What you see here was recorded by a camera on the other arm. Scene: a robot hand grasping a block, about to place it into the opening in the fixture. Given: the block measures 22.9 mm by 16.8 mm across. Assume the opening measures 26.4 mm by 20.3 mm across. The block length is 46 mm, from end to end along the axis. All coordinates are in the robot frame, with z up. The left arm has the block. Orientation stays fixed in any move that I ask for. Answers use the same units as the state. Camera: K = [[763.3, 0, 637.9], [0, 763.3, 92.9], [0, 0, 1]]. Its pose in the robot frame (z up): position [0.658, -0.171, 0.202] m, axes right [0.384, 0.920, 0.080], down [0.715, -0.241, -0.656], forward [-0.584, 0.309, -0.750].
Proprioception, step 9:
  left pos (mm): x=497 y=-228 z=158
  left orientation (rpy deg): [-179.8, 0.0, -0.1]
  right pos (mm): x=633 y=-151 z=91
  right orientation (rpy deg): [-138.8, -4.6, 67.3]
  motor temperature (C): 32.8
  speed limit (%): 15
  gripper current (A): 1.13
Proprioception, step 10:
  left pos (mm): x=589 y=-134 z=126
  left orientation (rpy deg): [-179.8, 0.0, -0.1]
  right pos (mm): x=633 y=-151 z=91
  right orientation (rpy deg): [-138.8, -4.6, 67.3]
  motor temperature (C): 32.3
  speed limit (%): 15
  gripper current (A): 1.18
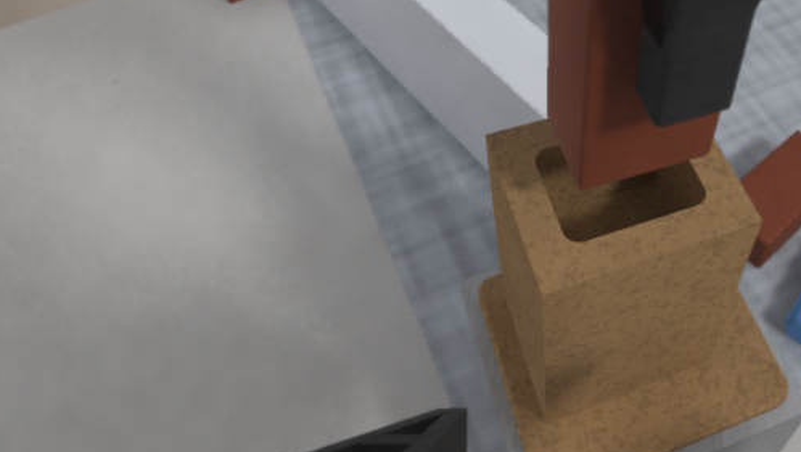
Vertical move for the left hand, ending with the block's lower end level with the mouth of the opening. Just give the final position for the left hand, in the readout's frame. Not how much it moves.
x=589 y=-134 z=114
